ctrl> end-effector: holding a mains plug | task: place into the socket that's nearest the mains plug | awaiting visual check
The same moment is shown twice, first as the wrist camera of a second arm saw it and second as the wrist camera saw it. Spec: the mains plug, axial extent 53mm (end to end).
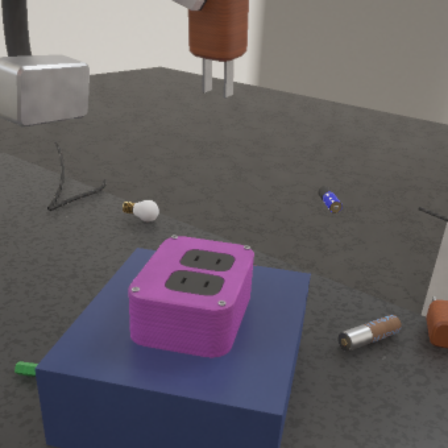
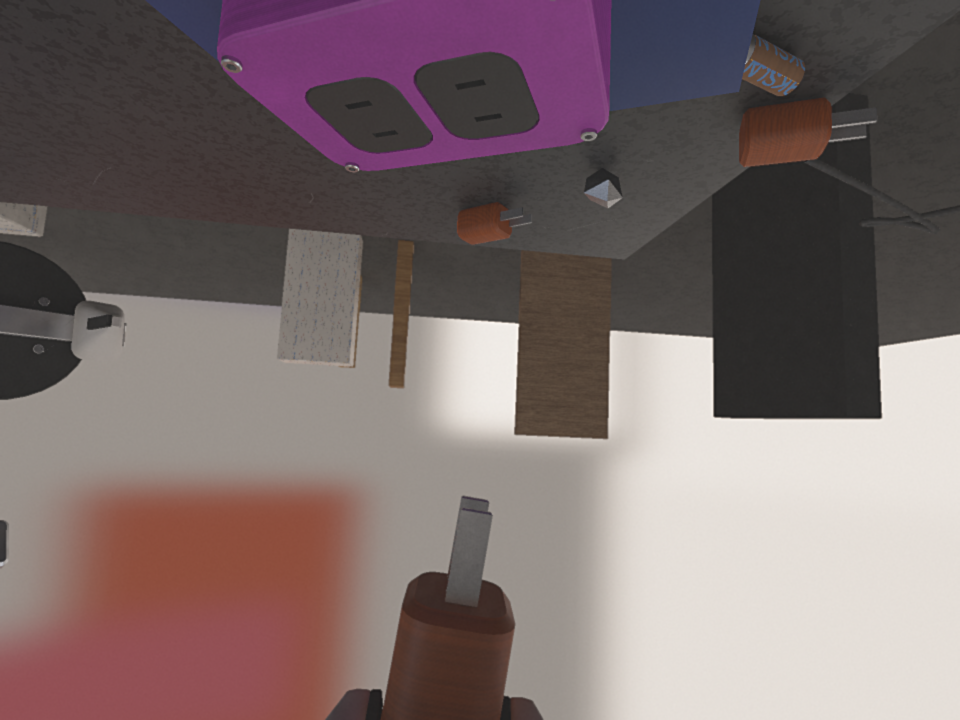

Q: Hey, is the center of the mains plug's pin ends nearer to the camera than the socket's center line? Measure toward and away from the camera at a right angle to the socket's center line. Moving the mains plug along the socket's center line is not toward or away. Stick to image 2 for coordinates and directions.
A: Yes
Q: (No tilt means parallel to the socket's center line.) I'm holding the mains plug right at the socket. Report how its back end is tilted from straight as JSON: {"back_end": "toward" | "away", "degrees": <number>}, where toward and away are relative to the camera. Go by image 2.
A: {"back_end": "away", "degrees": 2}
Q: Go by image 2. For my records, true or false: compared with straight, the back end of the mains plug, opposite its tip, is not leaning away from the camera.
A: False
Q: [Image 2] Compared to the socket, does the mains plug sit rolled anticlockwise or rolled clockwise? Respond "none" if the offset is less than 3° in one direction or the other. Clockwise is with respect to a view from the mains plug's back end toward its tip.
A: Clockwise
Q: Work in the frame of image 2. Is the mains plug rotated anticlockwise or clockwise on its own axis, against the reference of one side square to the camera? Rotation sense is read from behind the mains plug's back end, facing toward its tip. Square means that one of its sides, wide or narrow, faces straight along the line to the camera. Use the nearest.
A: Clockwise
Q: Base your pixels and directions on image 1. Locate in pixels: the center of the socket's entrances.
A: [207, 260]
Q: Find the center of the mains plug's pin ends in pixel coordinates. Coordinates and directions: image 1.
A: [217, 94]
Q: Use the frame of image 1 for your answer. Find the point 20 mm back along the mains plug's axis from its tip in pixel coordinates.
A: [218, 51]
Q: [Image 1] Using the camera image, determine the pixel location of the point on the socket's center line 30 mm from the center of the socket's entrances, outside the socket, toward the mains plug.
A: [209, 210]
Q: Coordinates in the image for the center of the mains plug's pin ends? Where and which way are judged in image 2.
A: [476, 503]
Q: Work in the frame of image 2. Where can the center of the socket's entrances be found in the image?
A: [479, 101]
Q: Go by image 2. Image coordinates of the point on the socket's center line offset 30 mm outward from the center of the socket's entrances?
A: [473, 226]
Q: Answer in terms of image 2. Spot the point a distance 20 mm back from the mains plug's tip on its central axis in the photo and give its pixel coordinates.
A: [459, 601]
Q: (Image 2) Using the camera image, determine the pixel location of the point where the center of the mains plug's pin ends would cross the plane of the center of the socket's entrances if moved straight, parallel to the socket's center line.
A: [495, 100]
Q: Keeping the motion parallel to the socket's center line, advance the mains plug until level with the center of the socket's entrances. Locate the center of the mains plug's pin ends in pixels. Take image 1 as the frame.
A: [210, 257]
